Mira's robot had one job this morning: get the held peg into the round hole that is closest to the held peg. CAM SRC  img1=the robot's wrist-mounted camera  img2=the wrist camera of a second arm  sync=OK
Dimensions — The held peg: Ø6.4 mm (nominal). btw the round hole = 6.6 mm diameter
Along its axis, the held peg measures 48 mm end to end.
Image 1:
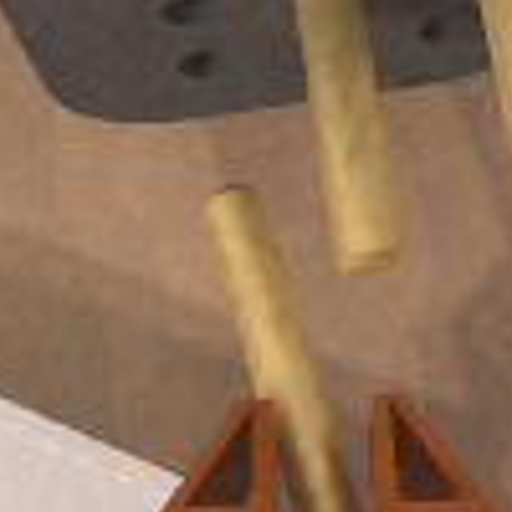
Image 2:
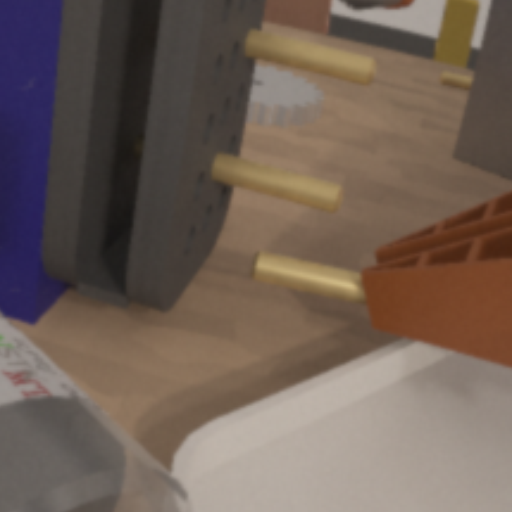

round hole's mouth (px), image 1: [208, 64]
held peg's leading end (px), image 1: [228, 193]
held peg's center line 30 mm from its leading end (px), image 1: [313, 467]
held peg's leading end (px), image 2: [252, 264]
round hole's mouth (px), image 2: [189, 240]
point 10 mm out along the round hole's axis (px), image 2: [233, 253]
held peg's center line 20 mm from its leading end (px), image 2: [343, 284]
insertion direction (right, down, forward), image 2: [-0.90, -0.29, 0.34]
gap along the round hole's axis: 14.5 mm
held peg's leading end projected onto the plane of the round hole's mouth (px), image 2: [189, 245]
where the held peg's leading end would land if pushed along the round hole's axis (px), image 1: [212, 69]
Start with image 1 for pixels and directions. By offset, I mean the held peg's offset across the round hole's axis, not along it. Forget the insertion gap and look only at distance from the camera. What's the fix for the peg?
Move it toward the camera.
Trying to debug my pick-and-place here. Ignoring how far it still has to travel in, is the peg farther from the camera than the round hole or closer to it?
Farther
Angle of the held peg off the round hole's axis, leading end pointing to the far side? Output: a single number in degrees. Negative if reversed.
0
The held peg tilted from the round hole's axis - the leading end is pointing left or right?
left
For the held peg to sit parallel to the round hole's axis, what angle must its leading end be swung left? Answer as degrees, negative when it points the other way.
-9
